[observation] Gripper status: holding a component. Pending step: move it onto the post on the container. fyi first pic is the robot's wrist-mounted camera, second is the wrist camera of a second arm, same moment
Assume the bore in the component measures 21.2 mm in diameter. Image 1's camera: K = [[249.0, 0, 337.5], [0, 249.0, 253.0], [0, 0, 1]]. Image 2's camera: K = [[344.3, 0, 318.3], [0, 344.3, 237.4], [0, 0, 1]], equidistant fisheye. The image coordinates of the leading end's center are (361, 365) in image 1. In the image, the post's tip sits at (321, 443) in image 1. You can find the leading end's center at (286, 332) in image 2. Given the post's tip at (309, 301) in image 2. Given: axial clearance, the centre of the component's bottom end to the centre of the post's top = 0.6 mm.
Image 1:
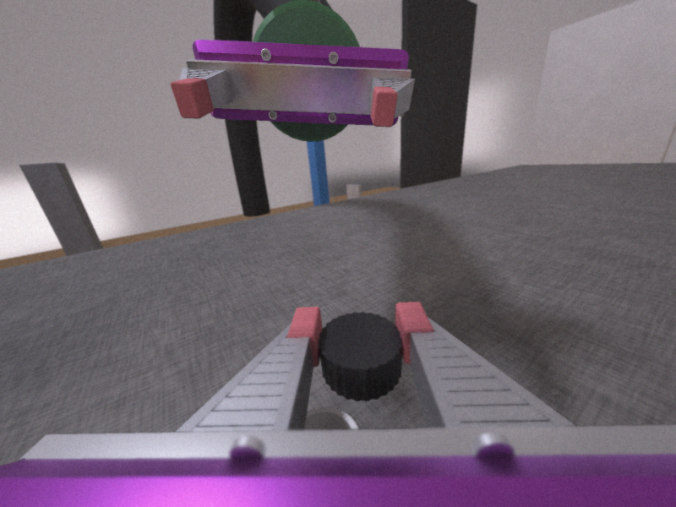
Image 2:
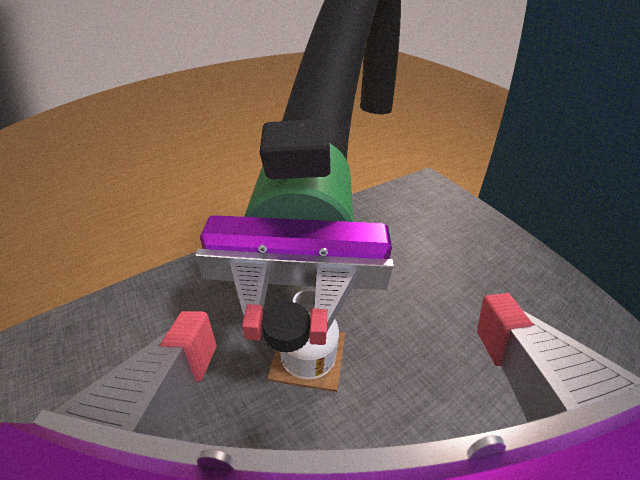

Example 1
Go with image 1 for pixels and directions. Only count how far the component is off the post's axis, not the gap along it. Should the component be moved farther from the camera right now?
No
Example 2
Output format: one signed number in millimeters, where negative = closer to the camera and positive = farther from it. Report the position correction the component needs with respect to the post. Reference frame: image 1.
-21
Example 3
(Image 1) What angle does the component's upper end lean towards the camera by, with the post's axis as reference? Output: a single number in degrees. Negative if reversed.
0
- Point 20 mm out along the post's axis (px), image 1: (311, 381)
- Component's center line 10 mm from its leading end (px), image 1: (359, 340)
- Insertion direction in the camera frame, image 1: [0.08, 0.93, 0.37]
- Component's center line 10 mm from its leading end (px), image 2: (286, 321)
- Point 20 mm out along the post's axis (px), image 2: (309, 277)
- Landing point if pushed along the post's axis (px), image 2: (286, 333)
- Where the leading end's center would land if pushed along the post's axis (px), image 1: (361, 366)
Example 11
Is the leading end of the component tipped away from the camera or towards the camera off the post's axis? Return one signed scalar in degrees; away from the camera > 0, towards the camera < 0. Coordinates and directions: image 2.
0
